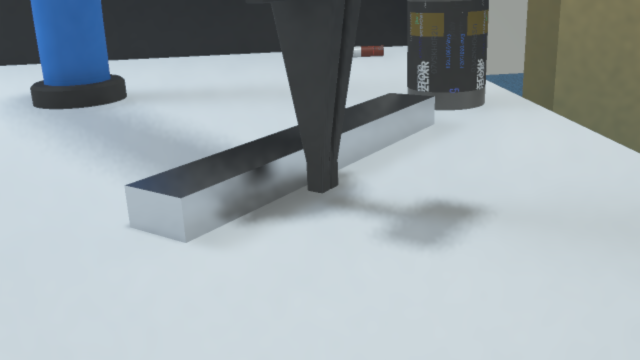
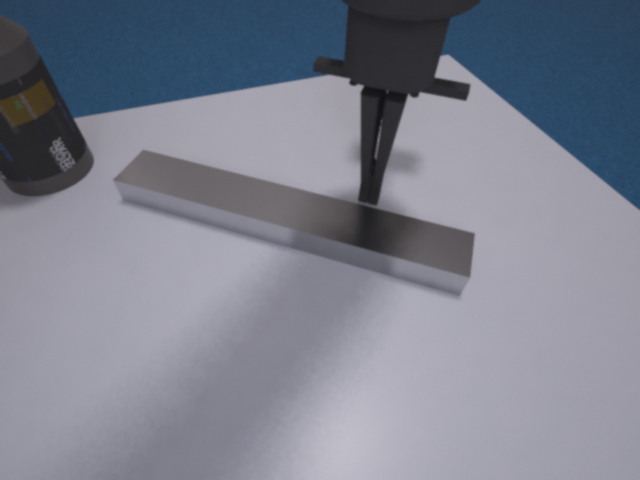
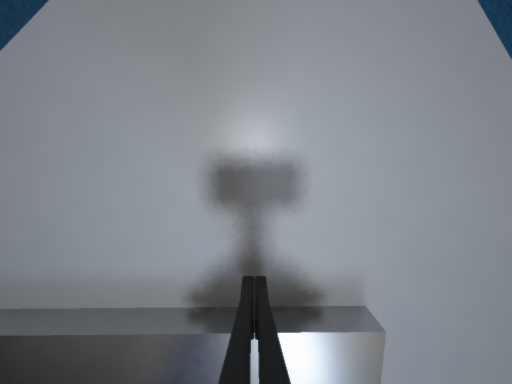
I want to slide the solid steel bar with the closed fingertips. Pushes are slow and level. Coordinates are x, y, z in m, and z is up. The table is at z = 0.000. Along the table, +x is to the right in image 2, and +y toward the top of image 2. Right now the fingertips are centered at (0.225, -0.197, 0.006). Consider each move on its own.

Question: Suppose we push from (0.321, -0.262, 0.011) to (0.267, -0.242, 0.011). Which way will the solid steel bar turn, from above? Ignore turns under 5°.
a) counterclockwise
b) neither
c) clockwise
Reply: b

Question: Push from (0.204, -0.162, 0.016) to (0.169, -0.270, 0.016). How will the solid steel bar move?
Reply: It slides, and turns clockwise by about 30° (seen from above).

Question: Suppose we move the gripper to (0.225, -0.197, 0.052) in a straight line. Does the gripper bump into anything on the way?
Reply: No.

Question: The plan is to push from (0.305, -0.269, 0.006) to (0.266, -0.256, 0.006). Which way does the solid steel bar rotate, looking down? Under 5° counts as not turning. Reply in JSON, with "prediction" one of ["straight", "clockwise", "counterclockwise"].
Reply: {"prediction": "straight"}

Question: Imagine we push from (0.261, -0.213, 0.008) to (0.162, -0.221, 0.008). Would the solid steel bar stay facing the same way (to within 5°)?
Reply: No
